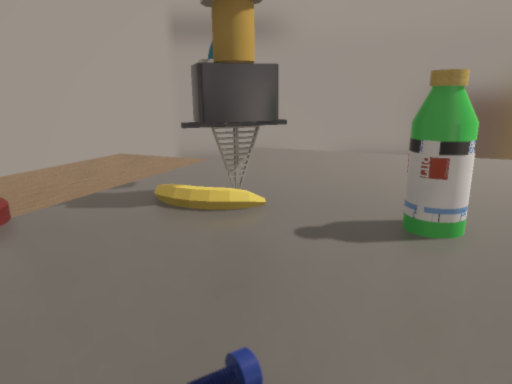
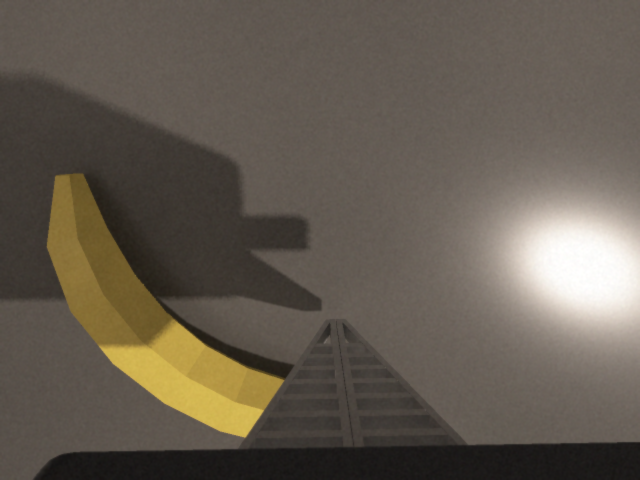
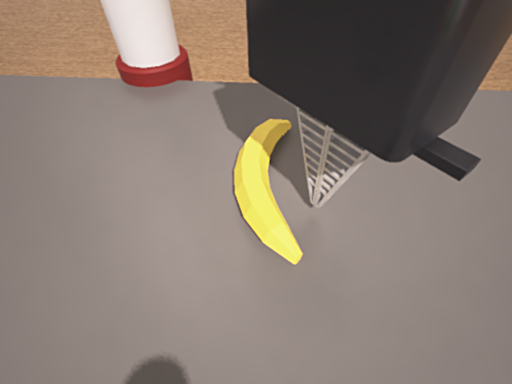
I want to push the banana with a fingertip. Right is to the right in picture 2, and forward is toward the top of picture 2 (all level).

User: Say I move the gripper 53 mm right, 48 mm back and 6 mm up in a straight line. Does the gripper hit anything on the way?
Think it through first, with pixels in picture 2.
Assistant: Path of the gripper's tip: (335, 325) to (471, 444)
Height above the table: 11 mm to 16 mm
Nothing is in the way.
Answer: No.
